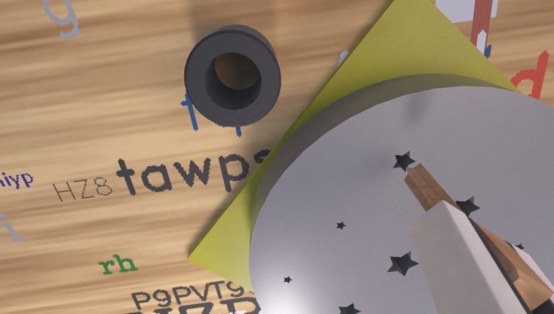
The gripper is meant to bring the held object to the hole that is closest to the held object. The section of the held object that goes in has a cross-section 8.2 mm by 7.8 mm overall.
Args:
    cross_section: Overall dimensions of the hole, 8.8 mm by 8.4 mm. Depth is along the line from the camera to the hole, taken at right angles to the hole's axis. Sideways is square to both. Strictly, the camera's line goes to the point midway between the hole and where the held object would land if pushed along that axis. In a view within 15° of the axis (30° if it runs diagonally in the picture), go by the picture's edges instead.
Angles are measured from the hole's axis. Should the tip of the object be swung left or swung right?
It should be swung left.
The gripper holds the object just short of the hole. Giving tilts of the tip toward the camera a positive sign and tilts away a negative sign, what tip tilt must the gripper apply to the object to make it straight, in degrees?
+3°
